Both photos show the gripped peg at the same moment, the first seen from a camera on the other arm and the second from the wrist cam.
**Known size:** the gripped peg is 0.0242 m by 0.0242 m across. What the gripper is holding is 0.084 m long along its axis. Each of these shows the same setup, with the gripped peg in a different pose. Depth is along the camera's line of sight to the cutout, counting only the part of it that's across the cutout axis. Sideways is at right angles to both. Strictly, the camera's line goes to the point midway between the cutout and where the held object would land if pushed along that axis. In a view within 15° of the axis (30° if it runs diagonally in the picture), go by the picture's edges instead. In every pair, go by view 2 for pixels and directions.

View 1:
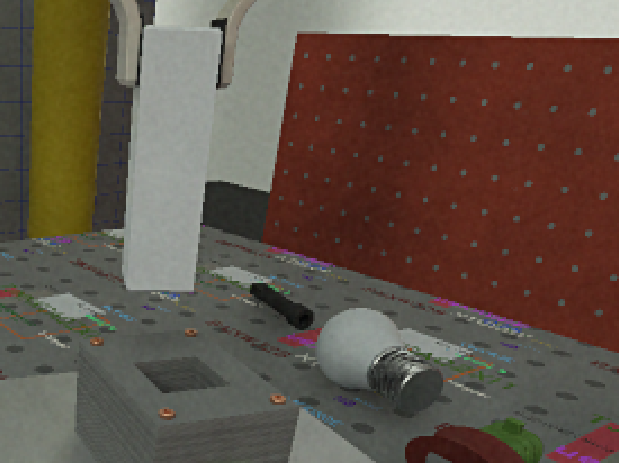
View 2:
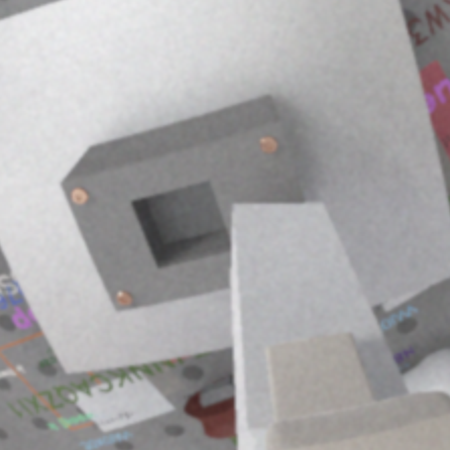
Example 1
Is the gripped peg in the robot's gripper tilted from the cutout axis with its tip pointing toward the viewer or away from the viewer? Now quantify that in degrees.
0 deg
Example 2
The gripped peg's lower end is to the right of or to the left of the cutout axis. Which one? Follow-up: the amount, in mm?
Right, 27.7 mm
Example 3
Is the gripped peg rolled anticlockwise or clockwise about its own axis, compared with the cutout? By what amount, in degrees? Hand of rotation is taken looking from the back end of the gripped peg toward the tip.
Clockwise, 18 deg
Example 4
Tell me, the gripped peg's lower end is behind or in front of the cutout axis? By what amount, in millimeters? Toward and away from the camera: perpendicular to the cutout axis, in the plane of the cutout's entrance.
In front, 8.0 mm
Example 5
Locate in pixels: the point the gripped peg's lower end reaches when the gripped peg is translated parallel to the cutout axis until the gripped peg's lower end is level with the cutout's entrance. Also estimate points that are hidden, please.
[269, 205]

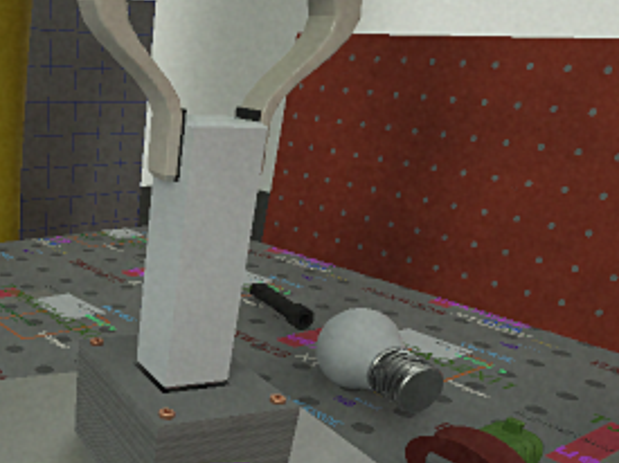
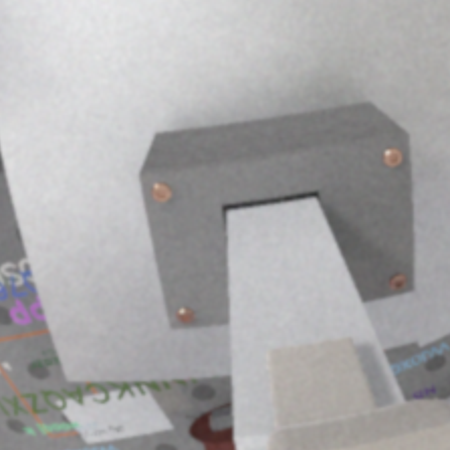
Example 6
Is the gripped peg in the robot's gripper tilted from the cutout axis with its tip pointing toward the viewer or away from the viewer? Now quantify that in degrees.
0 deg
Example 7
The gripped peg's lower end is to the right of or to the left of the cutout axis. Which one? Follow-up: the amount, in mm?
0.0 mm
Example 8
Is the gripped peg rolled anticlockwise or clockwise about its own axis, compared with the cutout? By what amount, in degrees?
0 deg
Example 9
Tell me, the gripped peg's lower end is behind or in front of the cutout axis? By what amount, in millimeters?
0.0 mm
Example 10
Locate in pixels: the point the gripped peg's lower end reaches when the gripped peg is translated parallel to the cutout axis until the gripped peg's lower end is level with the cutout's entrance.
[275, 240]

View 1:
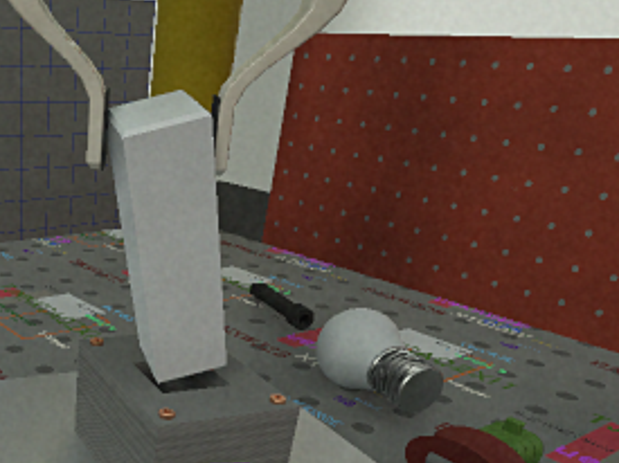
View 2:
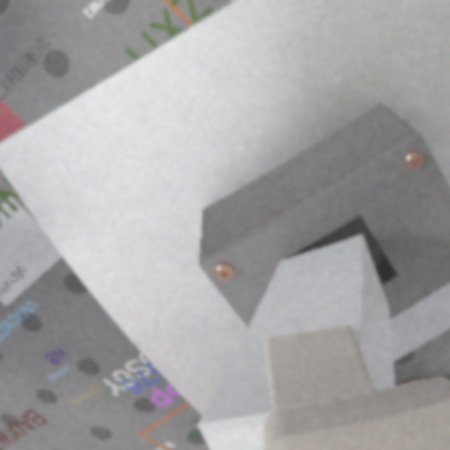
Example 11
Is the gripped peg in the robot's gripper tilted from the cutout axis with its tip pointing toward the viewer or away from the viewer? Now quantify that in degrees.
Away, 15 deg
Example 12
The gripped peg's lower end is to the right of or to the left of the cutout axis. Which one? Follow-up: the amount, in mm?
Left, 3.2 mm
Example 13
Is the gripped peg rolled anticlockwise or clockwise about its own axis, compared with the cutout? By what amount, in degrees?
Clockwise, 10 deg
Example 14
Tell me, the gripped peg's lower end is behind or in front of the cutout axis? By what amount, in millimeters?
In front, 1.3 mm
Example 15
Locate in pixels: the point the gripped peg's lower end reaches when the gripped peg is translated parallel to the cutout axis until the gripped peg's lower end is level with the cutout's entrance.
[330, 270]

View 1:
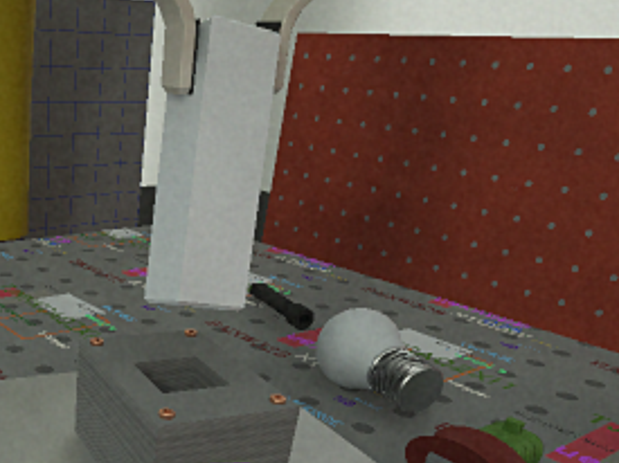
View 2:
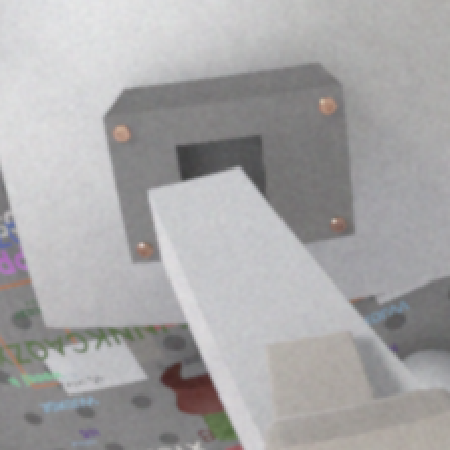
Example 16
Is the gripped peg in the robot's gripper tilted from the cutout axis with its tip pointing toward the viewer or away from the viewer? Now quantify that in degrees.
Toward, 7 deg
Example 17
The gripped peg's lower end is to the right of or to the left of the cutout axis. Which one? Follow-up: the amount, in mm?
Left, 6.7 mm
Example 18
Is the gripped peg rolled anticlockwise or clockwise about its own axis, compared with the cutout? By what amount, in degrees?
0 deg
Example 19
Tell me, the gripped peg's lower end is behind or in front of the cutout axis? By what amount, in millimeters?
In front, 1.2 mm
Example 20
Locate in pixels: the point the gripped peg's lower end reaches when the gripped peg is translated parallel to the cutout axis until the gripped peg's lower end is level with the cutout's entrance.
[202, 176]
